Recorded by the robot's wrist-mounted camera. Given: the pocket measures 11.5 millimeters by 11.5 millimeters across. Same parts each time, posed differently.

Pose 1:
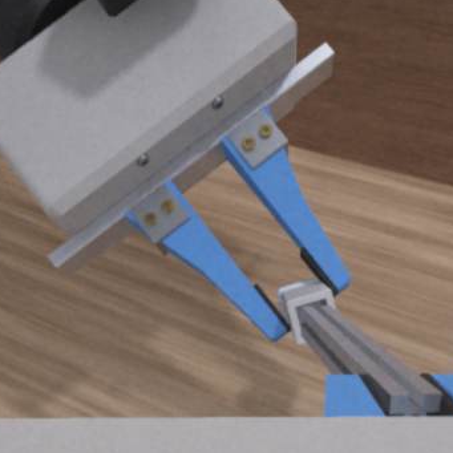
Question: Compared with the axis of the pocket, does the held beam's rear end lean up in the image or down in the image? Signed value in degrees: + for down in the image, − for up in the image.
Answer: 0
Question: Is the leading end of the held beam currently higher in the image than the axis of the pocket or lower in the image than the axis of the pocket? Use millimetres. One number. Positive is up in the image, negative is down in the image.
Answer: 1.2
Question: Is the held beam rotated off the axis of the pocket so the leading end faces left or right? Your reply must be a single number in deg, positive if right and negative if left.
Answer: -3
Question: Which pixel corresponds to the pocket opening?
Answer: [314, 317]
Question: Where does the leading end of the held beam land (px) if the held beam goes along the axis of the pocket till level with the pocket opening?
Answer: [311, 314]

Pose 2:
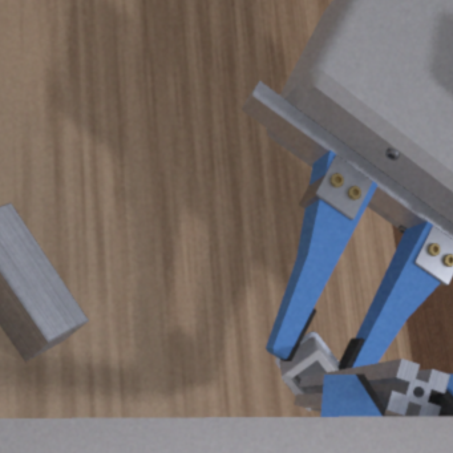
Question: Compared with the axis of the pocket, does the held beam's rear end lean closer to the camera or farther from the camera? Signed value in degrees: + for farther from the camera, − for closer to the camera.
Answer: -17
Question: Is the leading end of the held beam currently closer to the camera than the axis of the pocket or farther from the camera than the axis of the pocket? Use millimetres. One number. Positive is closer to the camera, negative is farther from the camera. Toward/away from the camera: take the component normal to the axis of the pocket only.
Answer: -3.1
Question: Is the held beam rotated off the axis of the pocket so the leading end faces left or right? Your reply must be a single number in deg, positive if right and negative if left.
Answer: -12
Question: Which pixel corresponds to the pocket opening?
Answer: [313, 381]
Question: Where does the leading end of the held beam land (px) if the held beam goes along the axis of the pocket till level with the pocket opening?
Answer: [310, 391]

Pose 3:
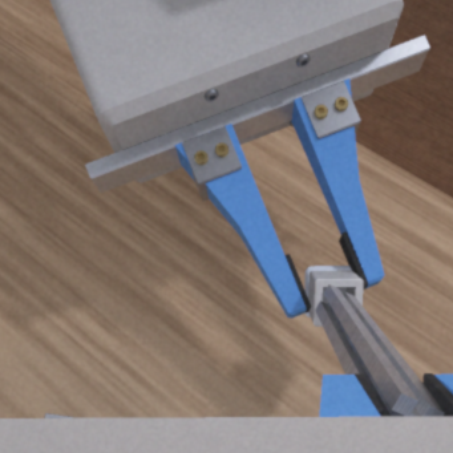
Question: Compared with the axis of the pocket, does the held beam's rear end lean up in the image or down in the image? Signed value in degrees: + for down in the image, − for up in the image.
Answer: 3
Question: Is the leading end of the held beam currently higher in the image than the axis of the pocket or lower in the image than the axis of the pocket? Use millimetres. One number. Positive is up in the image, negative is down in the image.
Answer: 1.0
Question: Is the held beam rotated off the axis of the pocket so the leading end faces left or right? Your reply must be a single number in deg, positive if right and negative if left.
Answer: -1
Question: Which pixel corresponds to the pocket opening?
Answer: [338, 303]
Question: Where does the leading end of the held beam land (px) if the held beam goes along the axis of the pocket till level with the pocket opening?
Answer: [333, 300]

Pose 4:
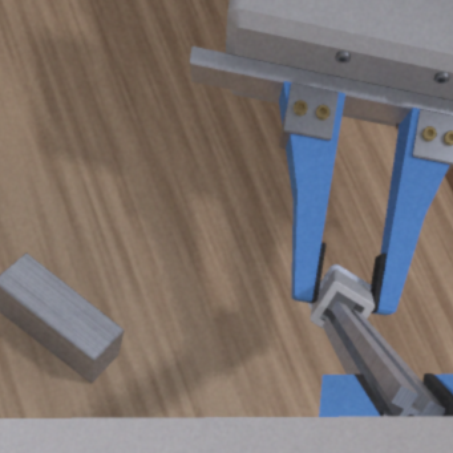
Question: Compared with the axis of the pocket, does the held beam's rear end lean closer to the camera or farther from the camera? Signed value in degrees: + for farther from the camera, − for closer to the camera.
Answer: -4
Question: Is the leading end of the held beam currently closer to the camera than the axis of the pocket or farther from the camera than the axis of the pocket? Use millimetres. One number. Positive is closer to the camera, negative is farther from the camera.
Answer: -1.4
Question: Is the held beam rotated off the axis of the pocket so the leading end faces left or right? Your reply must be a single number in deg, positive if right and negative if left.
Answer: -7
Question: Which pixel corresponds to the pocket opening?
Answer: [342, 313]
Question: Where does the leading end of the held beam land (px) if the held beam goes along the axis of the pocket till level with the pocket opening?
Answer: [341, 317]

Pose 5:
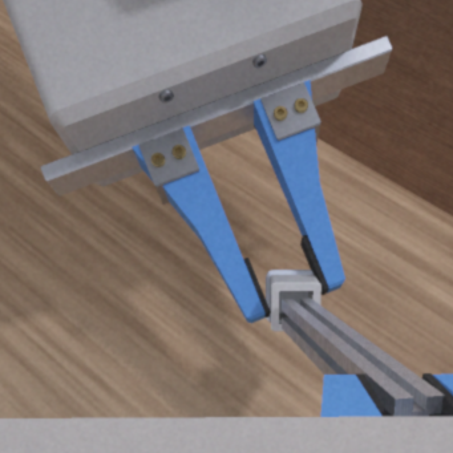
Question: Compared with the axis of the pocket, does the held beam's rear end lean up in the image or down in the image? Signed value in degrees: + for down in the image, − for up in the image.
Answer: 2
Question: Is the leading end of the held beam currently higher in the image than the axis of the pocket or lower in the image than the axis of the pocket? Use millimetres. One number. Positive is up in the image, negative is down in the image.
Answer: -1.7
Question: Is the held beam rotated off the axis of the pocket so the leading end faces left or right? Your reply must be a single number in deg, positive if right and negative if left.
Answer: -11
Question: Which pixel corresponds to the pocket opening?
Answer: [296, 307]
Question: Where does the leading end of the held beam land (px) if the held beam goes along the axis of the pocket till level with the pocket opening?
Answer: [295, 312]

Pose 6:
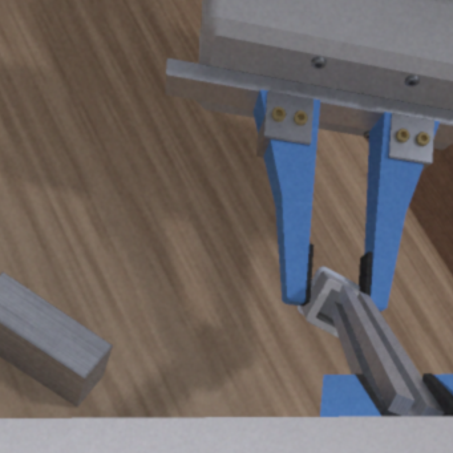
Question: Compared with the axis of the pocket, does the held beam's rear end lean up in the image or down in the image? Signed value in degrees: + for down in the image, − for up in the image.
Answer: 4
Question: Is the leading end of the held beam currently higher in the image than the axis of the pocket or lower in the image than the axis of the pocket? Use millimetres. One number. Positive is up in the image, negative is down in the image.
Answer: 3.0
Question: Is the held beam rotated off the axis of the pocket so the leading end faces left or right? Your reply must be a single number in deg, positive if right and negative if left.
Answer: 2
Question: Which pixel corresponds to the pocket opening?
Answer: [337, 310]
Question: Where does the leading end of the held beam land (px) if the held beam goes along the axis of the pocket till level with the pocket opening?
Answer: [348, 301]

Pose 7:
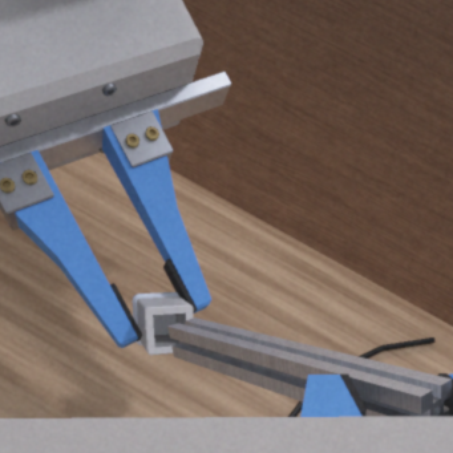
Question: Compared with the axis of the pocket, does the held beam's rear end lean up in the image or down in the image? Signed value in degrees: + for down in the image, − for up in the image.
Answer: -1
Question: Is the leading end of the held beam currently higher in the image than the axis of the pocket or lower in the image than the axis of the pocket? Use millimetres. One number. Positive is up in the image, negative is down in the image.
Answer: 2.2
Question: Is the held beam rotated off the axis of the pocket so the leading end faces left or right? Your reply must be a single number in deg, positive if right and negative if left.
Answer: -20
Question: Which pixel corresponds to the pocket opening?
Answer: [170, 330]
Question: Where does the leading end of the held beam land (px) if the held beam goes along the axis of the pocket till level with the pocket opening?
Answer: [171, 324]

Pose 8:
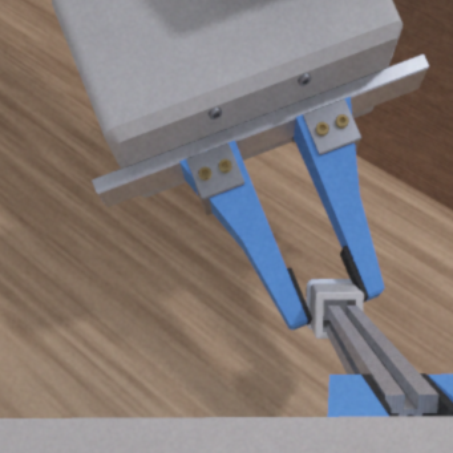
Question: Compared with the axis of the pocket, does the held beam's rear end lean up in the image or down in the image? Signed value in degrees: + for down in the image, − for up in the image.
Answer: 0
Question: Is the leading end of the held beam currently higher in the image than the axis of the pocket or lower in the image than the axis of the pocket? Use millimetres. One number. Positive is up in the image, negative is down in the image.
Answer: 0.0
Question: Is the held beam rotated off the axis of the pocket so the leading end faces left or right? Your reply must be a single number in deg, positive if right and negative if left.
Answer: 0
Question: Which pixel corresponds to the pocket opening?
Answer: [339, 315]
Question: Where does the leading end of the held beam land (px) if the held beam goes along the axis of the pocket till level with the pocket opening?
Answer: [339, 315]
